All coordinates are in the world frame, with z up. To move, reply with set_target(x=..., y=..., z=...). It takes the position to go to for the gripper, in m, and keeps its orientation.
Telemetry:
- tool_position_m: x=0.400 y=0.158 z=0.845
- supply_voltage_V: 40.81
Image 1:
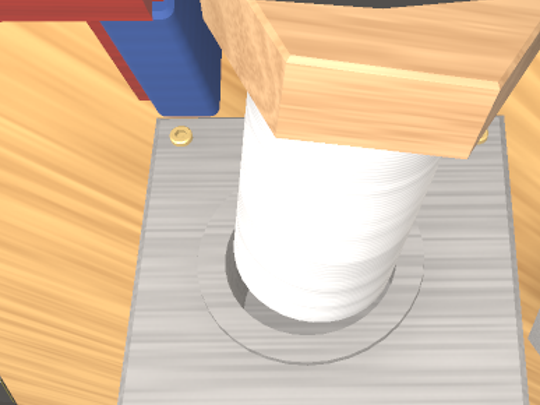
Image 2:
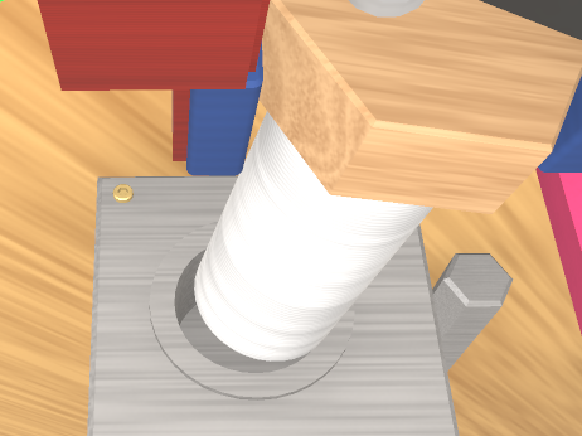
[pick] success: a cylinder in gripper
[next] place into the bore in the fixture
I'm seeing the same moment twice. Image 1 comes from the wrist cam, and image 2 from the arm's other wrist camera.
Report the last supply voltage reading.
40.81 V
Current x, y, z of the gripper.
x=0.400 y=0.158 z=0.845
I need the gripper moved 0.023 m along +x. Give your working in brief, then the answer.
Now at x=0.400 y=0.158 z=0.845
Move by x=0.023 y=0.000 z=0.000
x: 0.400 + 0.023 = 0.423
y: 0.158 + 0.000 = 0.158
z: 0.845 + 0.000 = 0.845
So: set_target(x=0.423, y=0.158, z=0.845)
